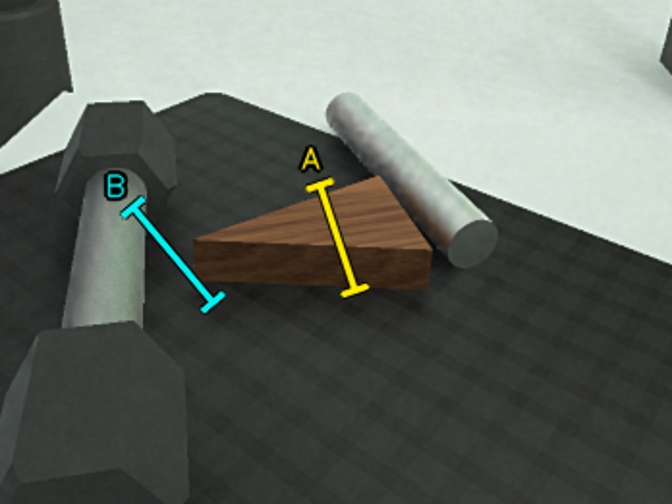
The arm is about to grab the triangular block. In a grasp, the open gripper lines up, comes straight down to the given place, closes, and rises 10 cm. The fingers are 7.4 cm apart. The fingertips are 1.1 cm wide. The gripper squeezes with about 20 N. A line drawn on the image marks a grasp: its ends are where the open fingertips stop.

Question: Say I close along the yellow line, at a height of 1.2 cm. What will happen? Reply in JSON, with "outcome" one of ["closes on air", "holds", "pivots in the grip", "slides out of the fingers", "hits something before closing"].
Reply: {"outcome": "holds"}
